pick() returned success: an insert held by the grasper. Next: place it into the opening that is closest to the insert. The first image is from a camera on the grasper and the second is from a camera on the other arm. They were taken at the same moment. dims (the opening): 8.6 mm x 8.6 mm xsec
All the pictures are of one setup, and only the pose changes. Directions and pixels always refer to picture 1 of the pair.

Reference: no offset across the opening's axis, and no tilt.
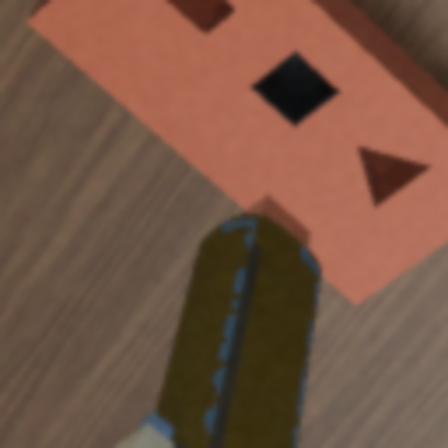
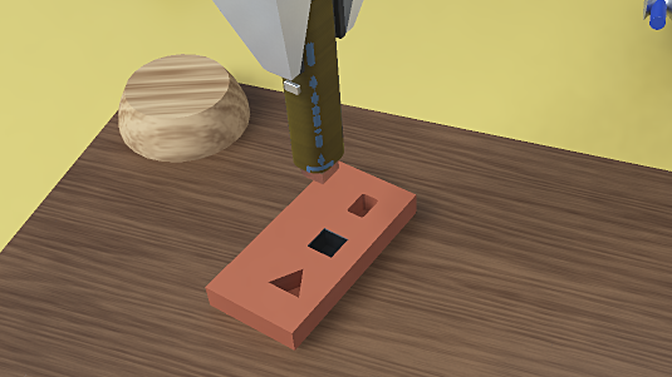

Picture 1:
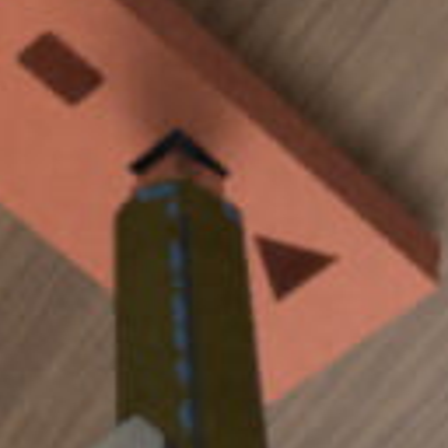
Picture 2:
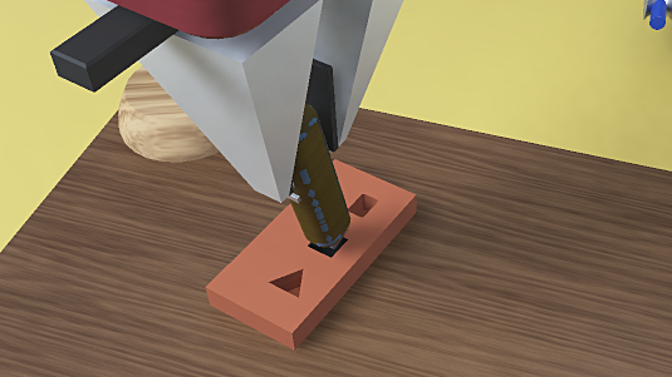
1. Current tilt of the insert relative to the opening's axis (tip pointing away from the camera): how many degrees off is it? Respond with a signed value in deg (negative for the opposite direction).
-5
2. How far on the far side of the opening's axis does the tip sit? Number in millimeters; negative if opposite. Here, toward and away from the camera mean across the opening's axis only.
-1.3
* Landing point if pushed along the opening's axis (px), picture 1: (180, 161)
